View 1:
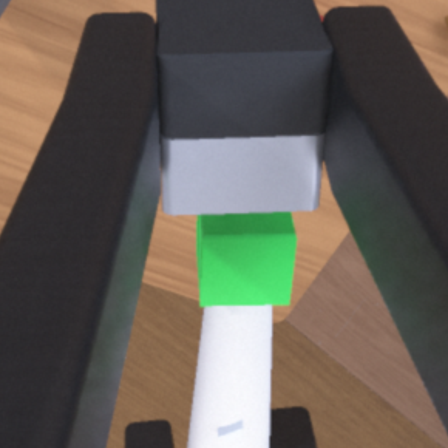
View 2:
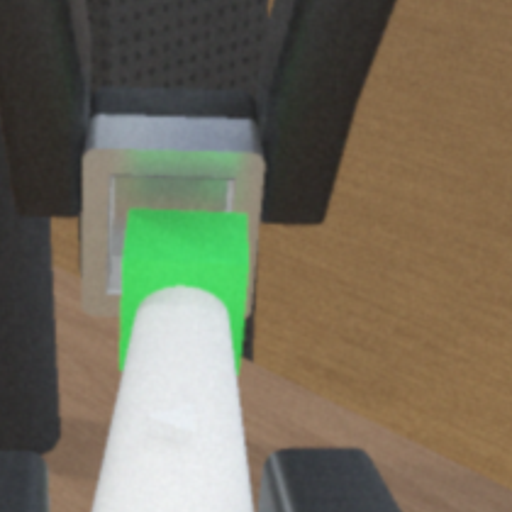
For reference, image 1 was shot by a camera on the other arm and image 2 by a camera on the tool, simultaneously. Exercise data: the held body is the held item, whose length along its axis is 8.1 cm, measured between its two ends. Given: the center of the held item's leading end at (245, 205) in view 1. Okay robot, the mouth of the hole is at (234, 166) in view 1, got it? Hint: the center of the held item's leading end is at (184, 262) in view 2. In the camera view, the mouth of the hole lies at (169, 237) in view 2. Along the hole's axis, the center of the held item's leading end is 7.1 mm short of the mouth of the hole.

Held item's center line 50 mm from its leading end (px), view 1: (230, 419)
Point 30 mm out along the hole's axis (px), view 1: (231, 318)
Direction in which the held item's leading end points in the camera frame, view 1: [0.02, -0.83, -0.56]
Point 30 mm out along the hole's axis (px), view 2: (169, 349)
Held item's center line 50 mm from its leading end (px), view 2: (173, 507)
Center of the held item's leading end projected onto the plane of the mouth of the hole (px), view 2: (184, 239)
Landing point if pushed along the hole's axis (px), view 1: (247, 166)

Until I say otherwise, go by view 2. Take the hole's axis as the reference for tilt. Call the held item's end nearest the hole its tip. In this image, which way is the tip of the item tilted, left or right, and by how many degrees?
Right, 2 degrees

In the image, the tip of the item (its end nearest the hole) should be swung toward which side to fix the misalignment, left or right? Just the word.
left

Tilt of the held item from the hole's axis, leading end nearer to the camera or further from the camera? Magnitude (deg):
Nearer, 2°

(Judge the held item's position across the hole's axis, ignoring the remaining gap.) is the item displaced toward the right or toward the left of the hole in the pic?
toward the right

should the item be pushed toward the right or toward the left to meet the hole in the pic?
toward the left

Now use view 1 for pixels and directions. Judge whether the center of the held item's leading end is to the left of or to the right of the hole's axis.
Right

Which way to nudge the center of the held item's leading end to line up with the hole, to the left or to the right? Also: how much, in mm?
Left, 1.8 mm
